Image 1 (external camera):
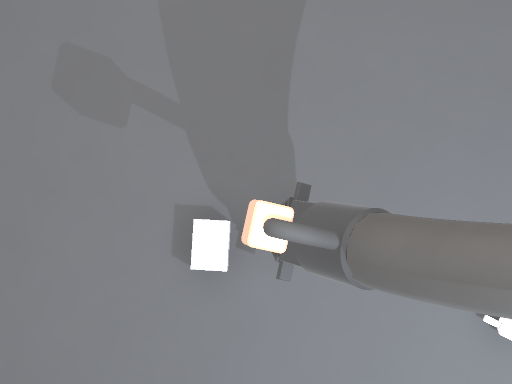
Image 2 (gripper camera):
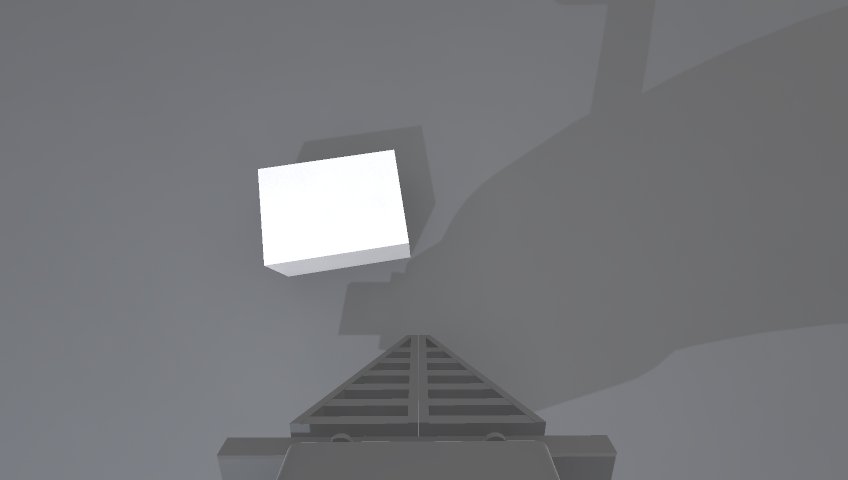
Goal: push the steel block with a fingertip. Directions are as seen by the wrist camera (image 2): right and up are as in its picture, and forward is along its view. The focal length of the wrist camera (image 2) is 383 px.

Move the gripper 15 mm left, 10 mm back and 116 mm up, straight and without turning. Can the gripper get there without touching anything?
No
